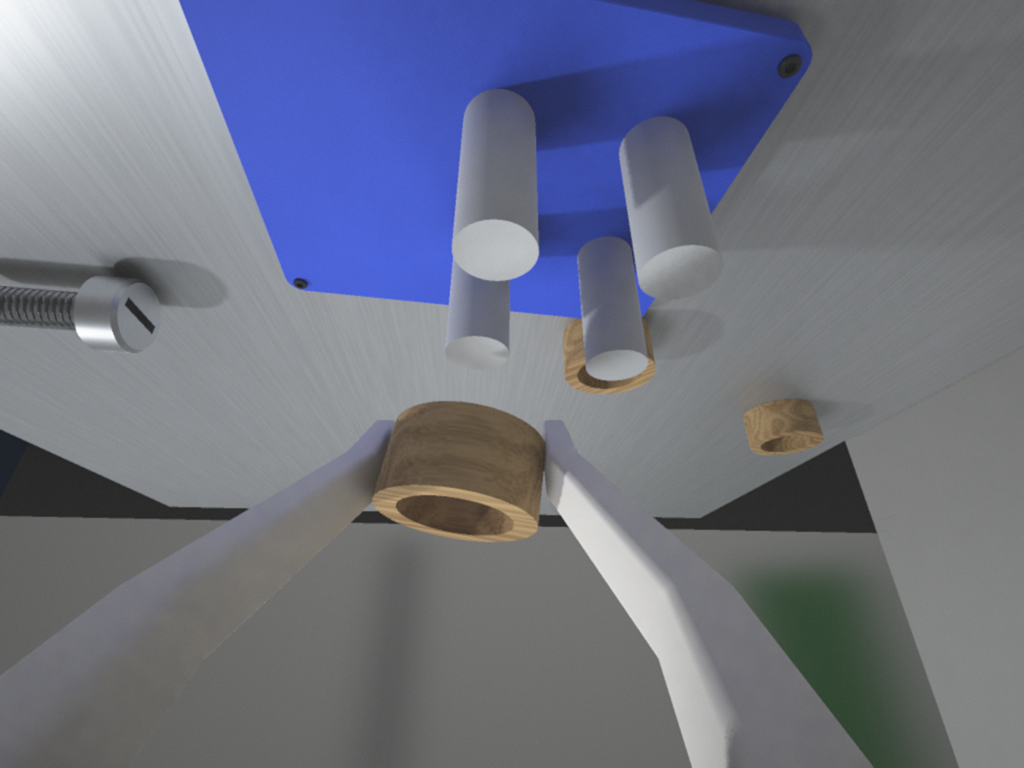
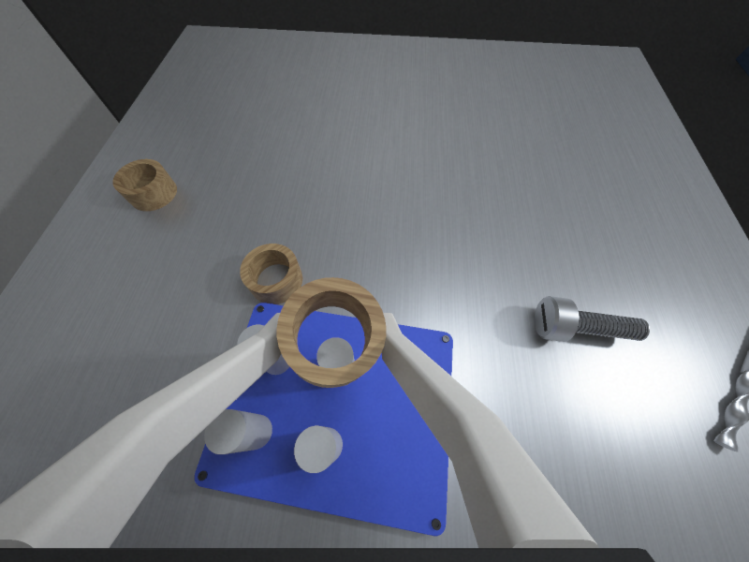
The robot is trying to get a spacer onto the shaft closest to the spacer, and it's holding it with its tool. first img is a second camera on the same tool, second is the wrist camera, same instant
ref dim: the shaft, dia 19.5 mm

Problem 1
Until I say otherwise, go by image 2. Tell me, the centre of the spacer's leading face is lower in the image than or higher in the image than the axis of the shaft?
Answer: higher

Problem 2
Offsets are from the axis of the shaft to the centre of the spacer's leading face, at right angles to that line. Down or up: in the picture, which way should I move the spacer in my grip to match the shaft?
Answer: down

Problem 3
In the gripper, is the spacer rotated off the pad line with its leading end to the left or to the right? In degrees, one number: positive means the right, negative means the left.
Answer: -7.2

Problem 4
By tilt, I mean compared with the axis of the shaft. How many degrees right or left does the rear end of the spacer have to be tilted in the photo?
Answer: 7.2° left.

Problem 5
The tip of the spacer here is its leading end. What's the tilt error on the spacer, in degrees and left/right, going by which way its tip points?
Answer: 7.2° left

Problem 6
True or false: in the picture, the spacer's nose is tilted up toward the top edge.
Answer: True

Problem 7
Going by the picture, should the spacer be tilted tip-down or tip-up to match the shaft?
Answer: tip-down
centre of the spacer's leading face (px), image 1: (470, 439)
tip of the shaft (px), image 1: (477, 353)
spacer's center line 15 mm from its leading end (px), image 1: (460, 491)
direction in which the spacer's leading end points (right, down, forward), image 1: [0.13, -0.82, 0.55]
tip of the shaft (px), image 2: (335, 355)
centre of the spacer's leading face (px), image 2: (331, 338)
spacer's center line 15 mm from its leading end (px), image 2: (332, 331)
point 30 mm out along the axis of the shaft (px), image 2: (329, 339)
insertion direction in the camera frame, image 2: [0.00, 0.45, 0.90]
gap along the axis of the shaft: 27 mm
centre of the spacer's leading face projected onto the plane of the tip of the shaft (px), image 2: (336, 353)
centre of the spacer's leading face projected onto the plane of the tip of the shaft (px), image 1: (475, 355)

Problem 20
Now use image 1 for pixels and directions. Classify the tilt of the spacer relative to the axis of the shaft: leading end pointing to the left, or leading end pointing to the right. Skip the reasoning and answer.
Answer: right

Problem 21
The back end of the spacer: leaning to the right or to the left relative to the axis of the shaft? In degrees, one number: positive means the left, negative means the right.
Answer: 7.7
